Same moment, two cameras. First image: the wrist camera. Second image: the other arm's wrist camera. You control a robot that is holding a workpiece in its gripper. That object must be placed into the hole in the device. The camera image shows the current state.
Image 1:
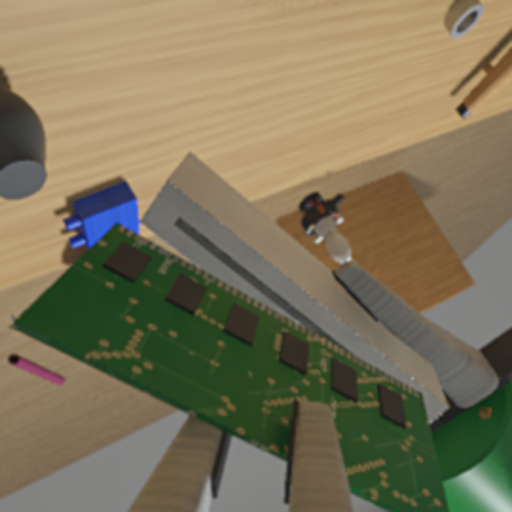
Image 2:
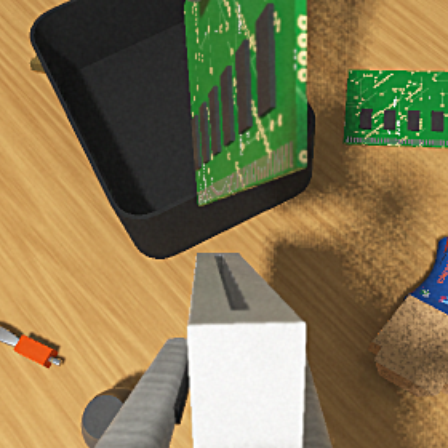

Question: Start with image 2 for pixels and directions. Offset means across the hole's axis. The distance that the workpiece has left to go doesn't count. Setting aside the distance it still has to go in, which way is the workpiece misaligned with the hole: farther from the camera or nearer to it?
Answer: Farther
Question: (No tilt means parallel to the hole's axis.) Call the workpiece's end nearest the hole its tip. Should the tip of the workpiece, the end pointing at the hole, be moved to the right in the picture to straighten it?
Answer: No
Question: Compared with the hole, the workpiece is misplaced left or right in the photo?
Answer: Right
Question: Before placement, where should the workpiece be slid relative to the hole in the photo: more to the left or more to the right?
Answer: It should be slid more to the left.
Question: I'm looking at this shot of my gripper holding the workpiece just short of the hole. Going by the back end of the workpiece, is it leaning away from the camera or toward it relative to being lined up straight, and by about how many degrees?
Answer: Away from the camera, 2.1°
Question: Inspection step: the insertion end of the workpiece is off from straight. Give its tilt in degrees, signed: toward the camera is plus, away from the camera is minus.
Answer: 2.1°
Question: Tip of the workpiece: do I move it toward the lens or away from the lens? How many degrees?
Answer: Away from the lens, 2.1°
